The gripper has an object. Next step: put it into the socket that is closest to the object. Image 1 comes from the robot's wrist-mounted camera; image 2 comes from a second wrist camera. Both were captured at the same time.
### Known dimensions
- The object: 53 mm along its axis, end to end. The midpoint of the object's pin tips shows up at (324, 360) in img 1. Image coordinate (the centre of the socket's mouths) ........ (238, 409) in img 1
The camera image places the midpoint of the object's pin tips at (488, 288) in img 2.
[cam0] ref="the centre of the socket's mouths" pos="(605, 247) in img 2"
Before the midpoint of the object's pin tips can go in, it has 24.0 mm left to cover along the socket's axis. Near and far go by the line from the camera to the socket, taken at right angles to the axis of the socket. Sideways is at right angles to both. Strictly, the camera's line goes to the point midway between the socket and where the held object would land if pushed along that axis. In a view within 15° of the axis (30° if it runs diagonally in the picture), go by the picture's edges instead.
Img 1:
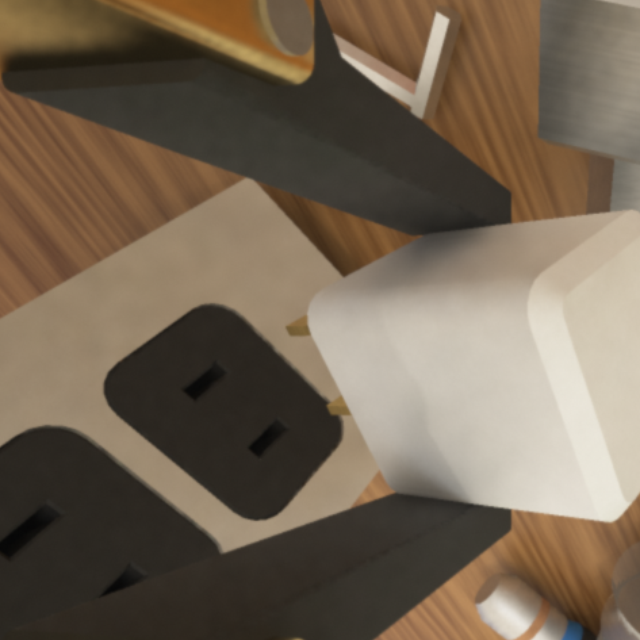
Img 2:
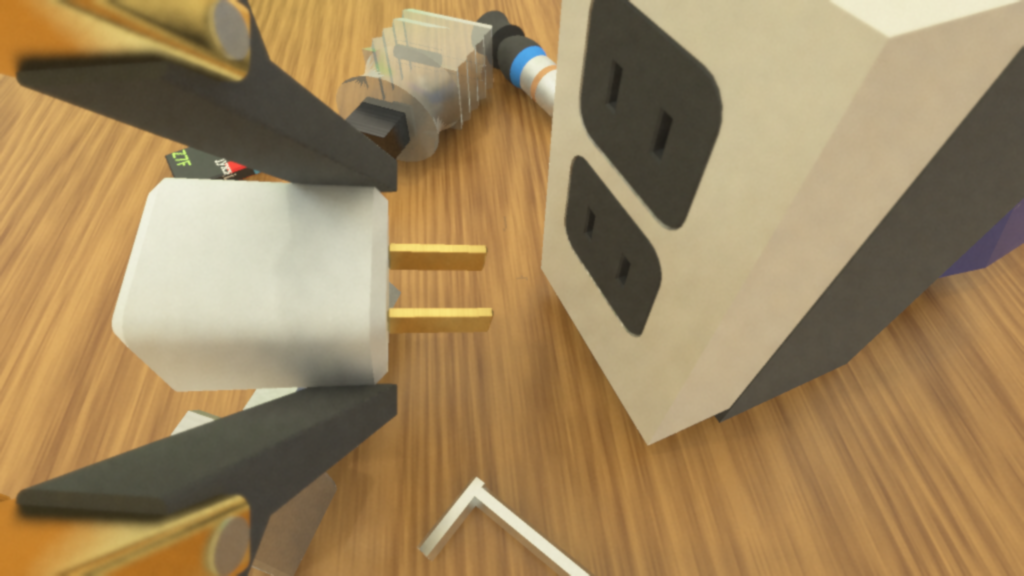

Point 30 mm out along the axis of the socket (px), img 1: (348, 347)
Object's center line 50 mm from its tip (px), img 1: (619, 362)
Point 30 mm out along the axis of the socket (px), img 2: (456, 298)
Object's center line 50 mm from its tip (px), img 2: (178, 287)
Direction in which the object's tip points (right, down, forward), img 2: [0.98, 0.00, 0.21]
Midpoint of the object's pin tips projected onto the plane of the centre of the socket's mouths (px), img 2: (605, 247)
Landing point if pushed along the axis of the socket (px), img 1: (239, 408)

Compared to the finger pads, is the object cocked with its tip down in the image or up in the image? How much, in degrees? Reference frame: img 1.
0°

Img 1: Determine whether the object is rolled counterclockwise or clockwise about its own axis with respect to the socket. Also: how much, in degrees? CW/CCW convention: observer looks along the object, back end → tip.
Clockwise, 9°

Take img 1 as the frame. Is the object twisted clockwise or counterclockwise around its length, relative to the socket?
Clockwise

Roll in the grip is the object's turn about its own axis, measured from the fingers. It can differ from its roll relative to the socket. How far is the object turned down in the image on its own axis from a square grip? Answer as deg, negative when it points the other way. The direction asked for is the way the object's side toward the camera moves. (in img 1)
30

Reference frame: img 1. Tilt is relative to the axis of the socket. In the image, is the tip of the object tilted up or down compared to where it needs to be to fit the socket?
up

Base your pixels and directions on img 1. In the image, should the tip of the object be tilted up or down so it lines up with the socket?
down
